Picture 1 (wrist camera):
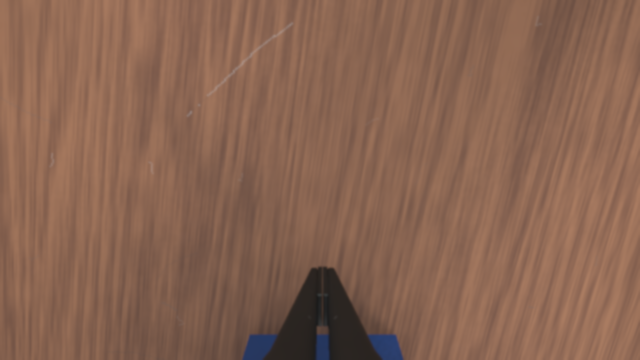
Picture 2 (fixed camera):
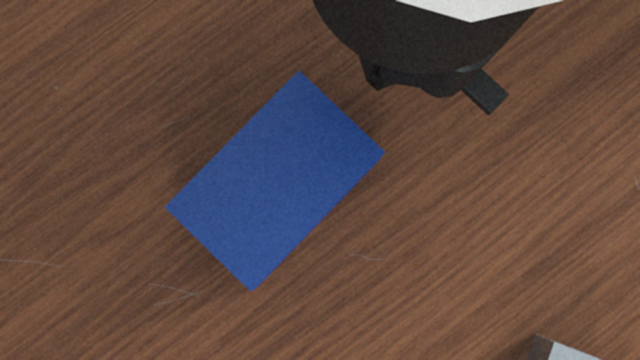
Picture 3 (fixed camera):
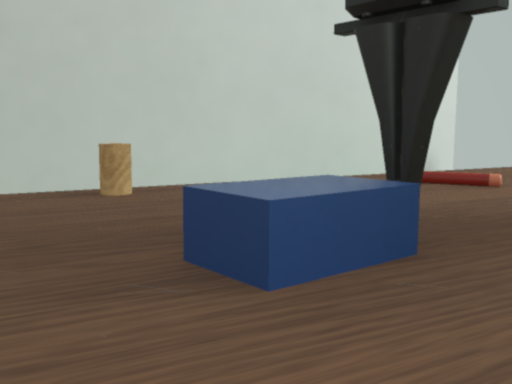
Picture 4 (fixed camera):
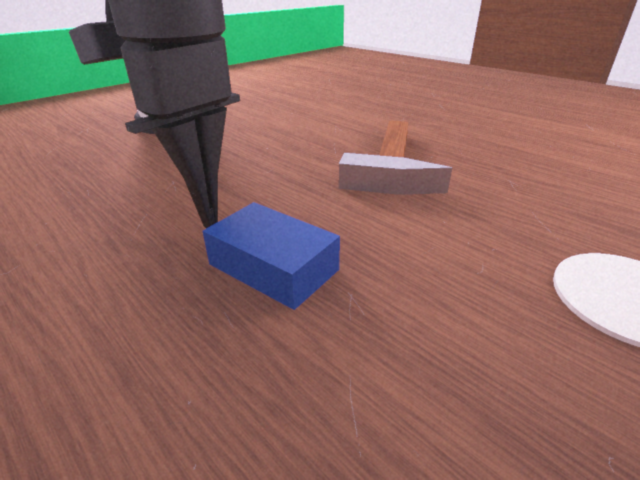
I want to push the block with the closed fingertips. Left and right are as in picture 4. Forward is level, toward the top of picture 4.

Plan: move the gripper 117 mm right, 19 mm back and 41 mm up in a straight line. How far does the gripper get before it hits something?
About 25 mm
